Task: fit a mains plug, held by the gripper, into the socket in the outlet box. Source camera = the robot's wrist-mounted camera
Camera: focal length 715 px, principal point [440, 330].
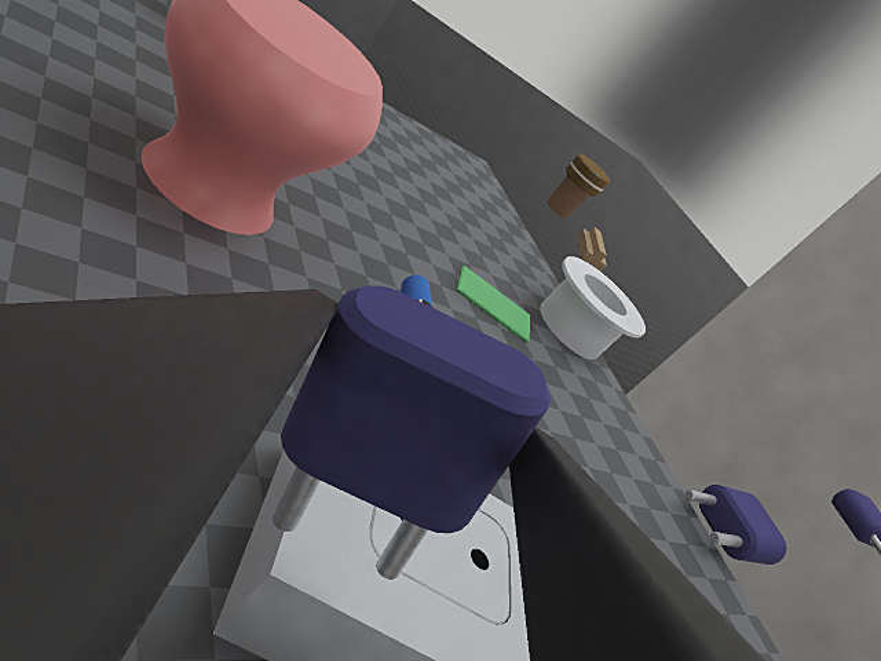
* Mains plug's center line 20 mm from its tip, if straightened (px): [404, 478]

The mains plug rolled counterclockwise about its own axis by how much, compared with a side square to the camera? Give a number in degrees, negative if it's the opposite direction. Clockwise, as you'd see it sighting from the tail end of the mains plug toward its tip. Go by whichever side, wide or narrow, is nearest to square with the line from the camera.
7
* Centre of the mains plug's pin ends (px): [335, 546]
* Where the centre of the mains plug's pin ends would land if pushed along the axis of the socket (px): [305, 577]
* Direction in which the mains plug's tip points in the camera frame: [-0.42, 0.76, 0.49]
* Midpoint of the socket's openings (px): [445, 539]
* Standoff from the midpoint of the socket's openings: 10.1 mm

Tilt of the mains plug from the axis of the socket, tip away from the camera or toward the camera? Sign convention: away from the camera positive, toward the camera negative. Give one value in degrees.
5

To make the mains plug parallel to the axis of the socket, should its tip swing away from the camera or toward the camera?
Toward

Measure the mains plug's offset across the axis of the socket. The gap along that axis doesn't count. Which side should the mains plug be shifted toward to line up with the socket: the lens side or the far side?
the far side

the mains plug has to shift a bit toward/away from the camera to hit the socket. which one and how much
away, 36.4 mm

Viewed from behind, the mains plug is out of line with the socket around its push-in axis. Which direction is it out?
Clockwise

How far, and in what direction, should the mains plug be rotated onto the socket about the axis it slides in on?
6 degrees counterclockwise

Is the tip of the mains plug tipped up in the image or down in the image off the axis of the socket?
Down
